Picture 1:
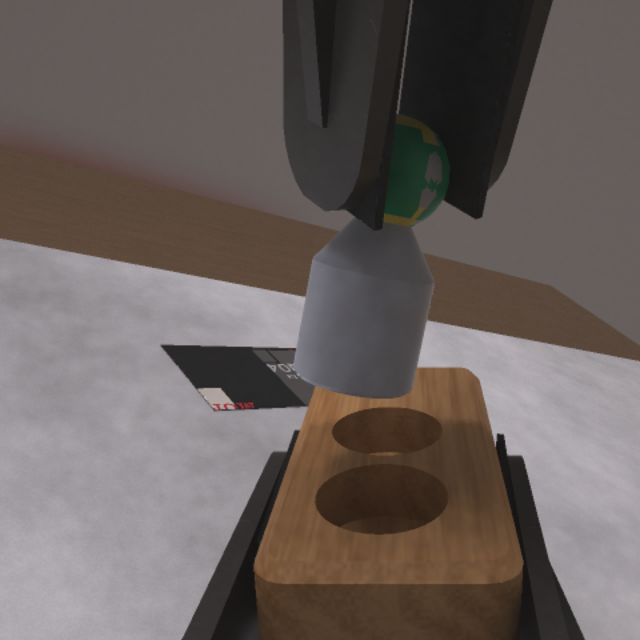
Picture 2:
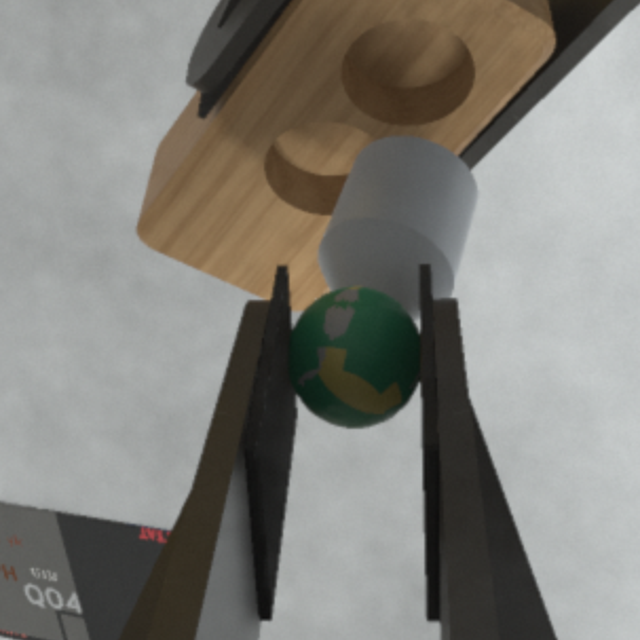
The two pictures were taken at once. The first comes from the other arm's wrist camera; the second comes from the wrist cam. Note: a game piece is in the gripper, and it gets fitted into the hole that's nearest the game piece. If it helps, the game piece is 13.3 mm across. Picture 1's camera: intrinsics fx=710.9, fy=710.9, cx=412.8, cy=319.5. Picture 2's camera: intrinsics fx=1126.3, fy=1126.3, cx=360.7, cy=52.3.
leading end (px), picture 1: (352, 380)
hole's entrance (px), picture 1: (382, 496)
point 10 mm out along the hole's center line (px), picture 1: (380, 412)
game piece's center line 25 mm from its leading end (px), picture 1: (397, 152)
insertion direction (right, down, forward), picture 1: [0.00, 0.96, 0.29]
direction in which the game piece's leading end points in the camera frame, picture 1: [-0.20, 0.97, 0.15]
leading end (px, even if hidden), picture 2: (415, 183)
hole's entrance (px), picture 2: (407, 74)
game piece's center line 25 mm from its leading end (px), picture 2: (348, 376)
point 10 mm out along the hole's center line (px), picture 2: (408, 133)
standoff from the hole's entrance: 12.2 mm
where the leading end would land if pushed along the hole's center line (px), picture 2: (413, 108)
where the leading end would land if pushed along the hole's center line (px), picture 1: (355, 479)
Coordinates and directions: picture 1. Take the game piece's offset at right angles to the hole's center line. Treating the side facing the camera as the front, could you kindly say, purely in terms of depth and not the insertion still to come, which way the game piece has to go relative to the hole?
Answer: Toward the front
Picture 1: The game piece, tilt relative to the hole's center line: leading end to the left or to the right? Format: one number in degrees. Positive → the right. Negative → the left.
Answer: -12
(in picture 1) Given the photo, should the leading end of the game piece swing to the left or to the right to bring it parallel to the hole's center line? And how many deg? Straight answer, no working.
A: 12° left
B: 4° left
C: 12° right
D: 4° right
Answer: C
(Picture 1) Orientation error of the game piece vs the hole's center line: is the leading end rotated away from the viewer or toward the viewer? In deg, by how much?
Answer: toward, 7°
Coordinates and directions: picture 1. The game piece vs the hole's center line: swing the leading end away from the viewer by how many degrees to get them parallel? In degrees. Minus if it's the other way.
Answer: 7
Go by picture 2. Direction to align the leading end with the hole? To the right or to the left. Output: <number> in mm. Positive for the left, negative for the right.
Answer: 0.6
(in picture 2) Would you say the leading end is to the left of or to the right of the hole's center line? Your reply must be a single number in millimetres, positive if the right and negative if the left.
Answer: 0.6
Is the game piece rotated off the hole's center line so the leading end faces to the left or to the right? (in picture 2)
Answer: right
